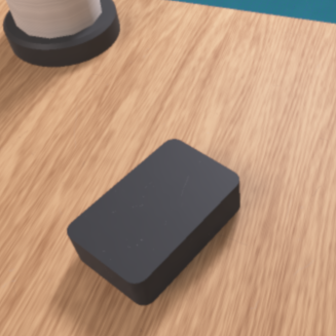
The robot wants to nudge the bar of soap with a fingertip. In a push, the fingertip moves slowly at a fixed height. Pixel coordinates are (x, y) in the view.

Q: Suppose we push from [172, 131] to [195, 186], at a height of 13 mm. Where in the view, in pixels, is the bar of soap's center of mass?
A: [160, 216]

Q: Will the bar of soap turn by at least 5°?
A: Yes
